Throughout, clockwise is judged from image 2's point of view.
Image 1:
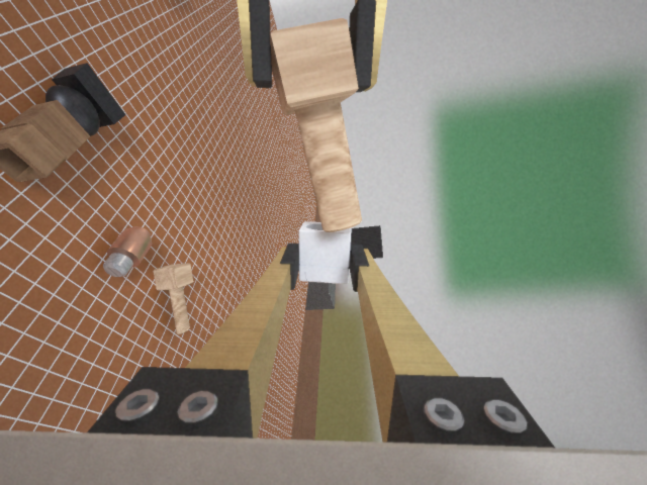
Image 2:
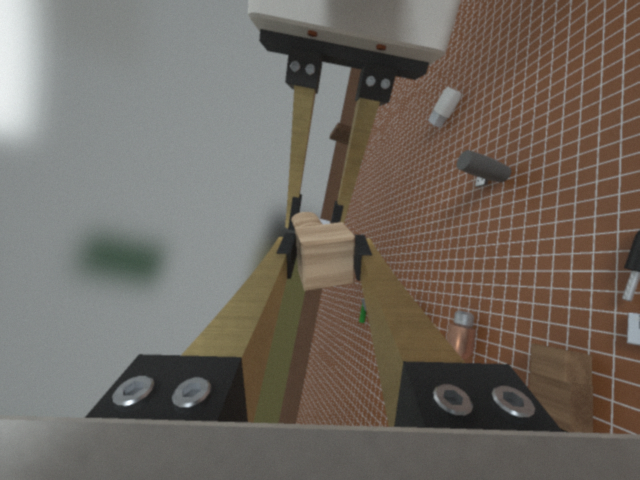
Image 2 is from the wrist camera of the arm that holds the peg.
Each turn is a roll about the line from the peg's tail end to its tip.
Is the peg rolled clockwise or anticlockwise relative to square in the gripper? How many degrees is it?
Anticlockwise, 3°
